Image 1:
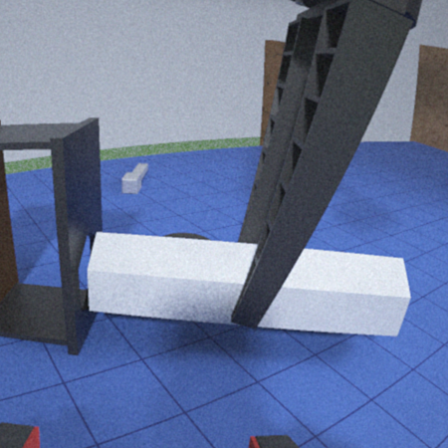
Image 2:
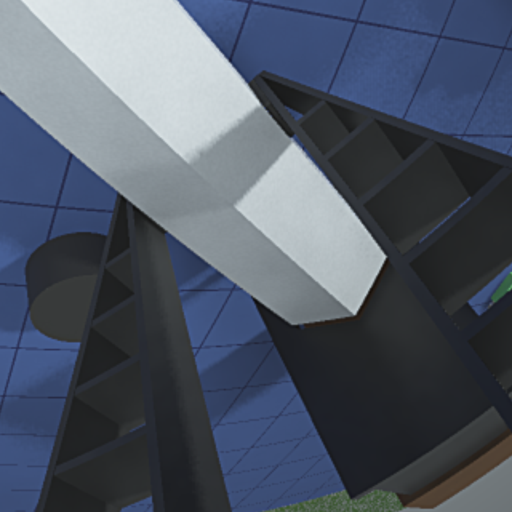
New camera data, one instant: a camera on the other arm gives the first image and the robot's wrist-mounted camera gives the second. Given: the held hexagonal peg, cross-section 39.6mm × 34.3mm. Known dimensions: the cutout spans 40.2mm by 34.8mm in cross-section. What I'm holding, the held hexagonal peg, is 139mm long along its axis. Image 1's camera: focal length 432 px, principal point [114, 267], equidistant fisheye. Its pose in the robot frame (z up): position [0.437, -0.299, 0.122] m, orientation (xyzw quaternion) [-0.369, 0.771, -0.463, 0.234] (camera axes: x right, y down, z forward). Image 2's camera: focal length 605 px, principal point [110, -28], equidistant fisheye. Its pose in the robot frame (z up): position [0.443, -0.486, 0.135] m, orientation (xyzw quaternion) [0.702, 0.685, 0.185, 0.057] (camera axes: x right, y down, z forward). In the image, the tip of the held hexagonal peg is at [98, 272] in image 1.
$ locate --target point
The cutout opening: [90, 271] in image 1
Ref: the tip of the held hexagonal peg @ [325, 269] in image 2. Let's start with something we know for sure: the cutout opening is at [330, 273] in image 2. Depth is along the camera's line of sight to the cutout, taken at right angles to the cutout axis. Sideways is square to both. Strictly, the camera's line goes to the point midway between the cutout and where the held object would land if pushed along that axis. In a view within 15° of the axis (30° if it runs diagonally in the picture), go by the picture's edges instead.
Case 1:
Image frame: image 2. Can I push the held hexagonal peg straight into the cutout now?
Yes. It's lined up and straight, so slide it straight in.
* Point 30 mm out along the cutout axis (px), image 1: [155, 277]
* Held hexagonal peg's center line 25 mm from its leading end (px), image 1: [152, 276]
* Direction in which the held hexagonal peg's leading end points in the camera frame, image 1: [-0.98, -0.08, 0.19]
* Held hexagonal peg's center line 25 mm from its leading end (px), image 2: [290, 235]
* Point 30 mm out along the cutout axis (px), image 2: [288, 233]
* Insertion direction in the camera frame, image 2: [0.62, 0.69, 0.37]
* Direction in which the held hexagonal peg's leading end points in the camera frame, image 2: [0.62, 0.69, 0.37]
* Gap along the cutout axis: 4 mm
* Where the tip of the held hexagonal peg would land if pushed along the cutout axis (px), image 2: [330, 273]
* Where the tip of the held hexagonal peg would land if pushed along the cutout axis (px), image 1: [90, 271]
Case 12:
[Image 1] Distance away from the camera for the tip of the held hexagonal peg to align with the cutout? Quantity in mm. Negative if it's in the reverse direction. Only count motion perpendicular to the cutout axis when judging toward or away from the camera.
0
